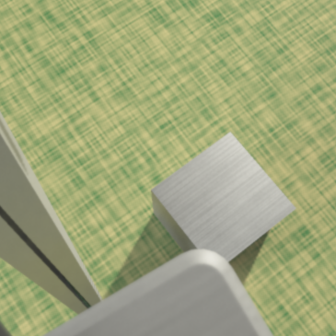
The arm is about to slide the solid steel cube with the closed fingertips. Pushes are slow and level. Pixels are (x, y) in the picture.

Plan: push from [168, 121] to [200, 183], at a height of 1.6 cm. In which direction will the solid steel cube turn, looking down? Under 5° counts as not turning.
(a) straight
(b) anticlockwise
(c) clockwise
a
